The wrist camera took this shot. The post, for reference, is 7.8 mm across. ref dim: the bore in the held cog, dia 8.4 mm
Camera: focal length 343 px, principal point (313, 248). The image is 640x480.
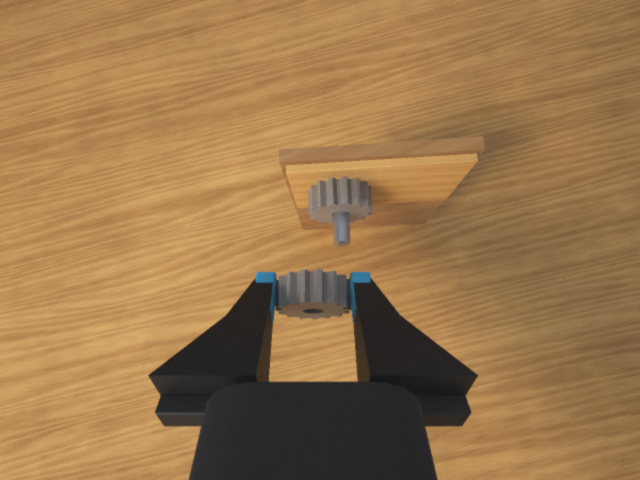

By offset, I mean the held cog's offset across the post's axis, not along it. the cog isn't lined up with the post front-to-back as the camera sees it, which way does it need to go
back, away from the camera
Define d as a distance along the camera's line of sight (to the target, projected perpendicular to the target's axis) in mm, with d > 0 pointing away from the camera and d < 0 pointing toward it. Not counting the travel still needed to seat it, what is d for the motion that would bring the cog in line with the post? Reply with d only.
14
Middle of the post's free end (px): (342, 245)
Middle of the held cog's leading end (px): (313, 281)
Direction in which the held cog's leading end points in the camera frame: [0.00, -0.92, 0.40]
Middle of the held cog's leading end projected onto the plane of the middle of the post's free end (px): (312, 238)
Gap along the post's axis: 18 mm
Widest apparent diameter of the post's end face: 12 px
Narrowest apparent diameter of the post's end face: 3 px
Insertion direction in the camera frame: [-0.03, -0.97, 0.23]
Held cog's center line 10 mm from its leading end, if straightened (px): (314, 305)
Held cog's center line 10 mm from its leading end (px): (313, 305)
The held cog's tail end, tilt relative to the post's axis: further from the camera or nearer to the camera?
Nearer
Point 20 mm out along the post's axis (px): (344, 288)
